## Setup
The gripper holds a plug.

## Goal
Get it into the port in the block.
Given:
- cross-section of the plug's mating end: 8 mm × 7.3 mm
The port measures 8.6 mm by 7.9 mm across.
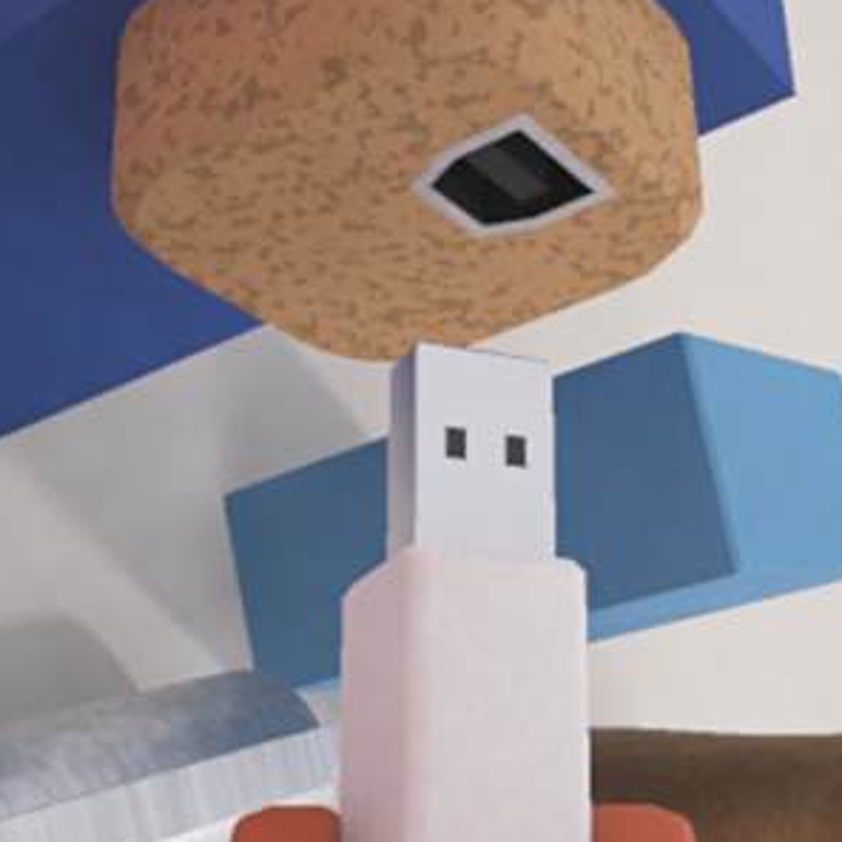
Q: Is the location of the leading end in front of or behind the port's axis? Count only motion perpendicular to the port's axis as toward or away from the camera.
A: In front
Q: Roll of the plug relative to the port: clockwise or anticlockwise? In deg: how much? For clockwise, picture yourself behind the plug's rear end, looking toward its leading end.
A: Anticlockwise, 31 degrees
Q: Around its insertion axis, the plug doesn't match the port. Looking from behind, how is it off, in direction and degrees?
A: Counter-clockwise by 31°
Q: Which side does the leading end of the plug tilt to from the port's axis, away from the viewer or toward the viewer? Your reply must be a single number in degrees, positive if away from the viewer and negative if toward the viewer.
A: -6
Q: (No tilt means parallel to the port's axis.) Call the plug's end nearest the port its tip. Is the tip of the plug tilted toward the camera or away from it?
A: toward
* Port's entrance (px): (506, 184)
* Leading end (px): (460, 372)
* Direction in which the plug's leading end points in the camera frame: [0.00, -0.96, 0.27]
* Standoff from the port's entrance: 15.5 mm
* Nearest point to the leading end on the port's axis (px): (517, 404)
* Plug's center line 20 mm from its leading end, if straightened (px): (471, 712)
